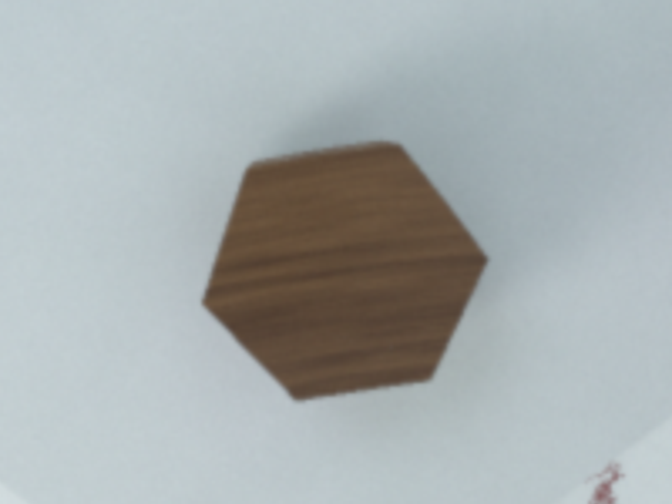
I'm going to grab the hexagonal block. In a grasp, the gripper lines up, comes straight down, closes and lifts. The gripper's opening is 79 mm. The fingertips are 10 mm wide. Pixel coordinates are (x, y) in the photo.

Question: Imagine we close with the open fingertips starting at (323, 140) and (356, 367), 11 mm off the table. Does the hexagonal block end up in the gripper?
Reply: Yes
